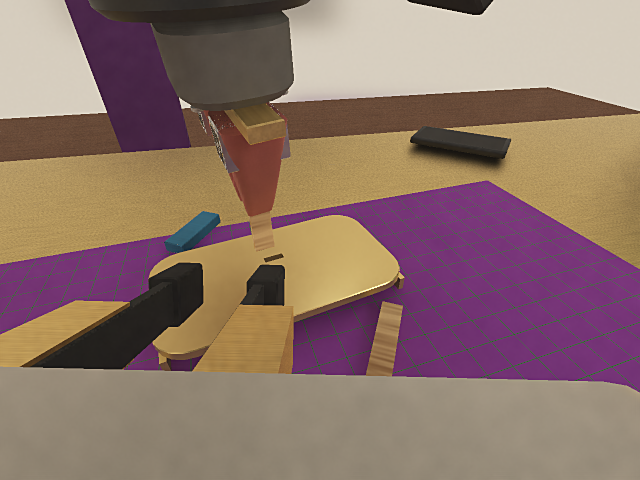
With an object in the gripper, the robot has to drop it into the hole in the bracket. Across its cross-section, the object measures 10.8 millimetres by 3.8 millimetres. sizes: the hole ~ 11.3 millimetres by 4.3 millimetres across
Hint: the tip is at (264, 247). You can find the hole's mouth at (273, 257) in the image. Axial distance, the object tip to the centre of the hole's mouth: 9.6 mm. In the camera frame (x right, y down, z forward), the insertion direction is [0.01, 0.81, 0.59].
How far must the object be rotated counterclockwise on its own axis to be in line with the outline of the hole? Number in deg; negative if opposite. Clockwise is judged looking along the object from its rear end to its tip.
-1
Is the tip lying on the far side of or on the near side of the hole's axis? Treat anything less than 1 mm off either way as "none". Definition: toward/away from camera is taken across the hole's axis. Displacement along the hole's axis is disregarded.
Near side
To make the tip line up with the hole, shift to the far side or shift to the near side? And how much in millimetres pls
1.8 mm to the far side
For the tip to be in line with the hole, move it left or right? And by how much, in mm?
4.4 mm right
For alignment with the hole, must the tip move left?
No
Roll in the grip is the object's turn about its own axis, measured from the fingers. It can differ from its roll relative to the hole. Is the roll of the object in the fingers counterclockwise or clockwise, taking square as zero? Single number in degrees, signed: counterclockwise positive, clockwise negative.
0
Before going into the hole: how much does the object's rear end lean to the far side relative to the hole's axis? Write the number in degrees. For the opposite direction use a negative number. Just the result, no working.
+5
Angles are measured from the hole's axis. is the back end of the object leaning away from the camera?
yes
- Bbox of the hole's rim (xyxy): [263, 253, 284, 262]
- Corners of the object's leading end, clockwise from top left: (254, 248), (272, 243), (274, 246), (256, 251)
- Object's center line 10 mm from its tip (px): (262, 232)
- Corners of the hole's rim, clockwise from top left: (263, 258), (281, 253), (284, 257), (265, 262)
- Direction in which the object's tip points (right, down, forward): [0.05, 0.86, 0.51]
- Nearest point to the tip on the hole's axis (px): (272, 244)
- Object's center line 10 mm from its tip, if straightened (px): (262, 233)
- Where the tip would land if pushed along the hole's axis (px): (266, 260)
